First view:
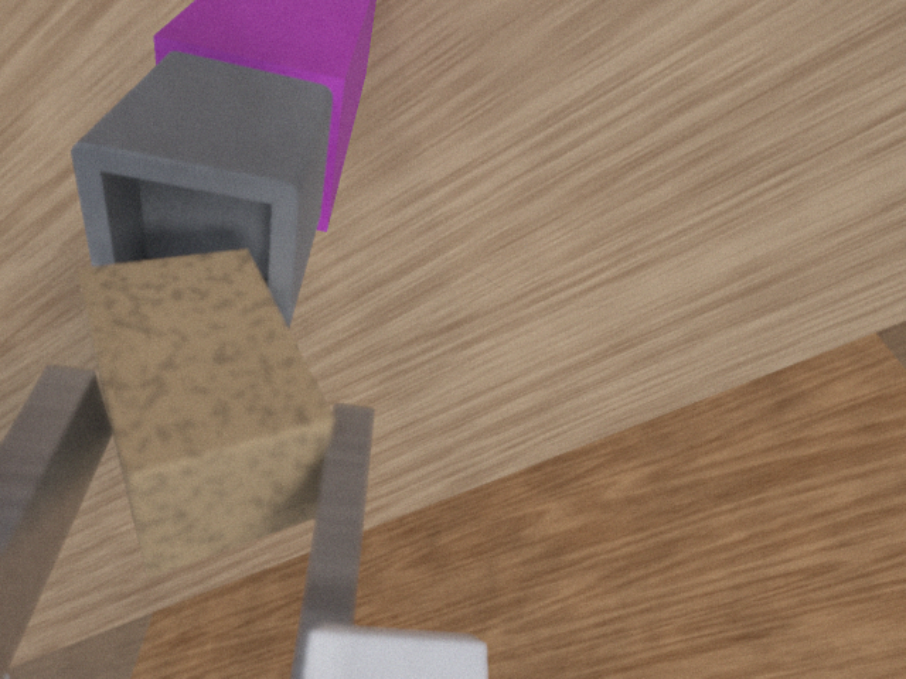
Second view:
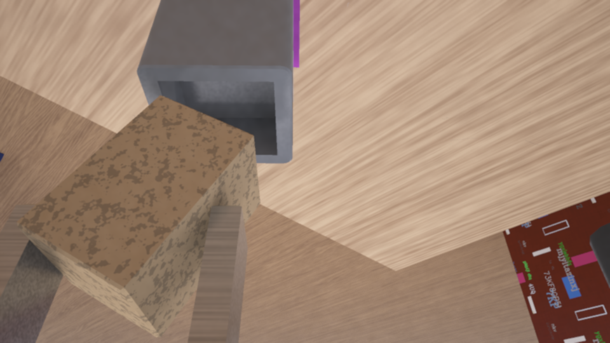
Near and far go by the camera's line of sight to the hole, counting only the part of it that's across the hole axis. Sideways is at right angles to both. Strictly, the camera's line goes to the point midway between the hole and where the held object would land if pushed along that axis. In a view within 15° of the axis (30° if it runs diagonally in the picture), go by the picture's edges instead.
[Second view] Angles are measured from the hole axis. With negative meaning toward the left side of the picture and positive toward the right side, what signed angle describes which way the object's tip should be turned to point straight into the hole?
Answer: -29°
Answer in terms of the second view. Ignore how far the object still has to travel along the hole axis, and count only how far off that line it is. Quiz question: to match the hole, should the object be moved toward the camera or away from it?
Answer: Away from it
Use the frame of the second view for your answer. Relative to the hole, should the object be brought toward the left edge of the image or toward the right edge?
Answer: It should be brought toward the right edge.
